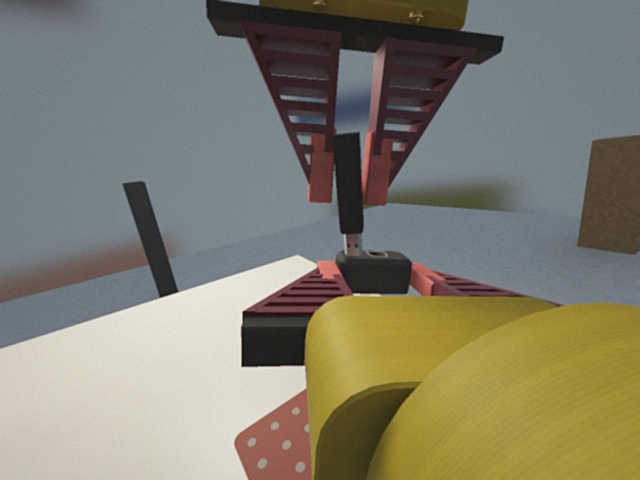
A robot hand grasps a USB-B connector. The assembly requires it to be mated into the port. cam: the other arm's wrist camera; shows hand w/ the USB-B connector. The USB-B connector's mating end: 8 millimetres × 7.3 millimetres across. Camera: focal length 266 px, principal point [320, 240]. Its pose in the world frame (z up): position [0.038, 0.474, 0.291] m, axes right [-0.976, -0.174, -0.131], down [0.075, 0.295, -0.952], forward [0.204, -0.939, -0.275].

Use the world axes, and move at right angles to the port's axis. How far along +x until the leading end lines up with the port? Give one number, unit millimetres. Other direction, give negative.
-11

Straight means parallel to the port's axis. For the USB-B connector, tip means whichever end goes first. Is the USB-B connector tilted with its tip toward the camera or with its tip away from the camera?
It's tilted 11.6° with its tip away from the camera.

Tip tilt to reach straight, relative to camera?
11.6° toward the camera.

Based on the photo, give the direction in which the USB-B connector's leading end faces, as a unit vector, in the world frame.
[0.04, -0.13, -0.99]

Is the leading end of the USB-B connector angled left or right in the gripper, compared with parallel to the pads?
right

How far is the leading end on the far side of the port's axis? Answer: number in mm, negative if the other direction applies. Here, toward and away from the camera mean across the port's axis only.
-12

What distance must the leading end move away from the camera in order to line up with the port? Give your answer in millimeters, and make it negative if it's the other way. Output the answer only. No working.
12

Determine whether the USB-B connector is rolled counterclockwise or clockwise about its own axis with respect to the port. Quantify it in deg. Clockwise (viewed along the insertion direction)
Unclear from this view: somewhere between 28.0 degrees clockwise and 0.0 degrees. I'd look again from closer, or from another side.

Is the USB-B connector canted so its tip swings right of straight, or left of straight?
Right

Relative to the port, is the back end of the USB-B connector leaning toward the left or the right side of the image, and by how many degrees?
Toward the left side, 7.3 degrees

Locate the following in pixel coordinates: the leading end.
[353, 253]

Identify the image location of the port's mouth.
[377, 254]

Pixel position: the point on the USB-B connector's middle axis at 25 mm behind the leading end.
[350, 202]

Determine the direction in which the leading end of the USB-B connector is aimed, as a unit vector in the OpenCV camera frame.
[0.11, 0.91, 0.40]

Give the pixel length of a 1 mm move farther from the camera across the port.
0.5

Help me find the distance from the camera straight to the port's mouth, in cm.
14.0 cm

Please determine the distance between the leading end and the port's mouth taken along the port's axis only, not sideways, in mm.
3

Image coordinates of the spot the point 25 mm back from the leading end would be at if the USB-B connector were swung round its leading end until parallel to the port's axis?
[358, 200]

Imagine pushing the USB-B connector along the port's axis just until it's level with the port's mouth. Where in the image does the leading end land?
[353, 258]
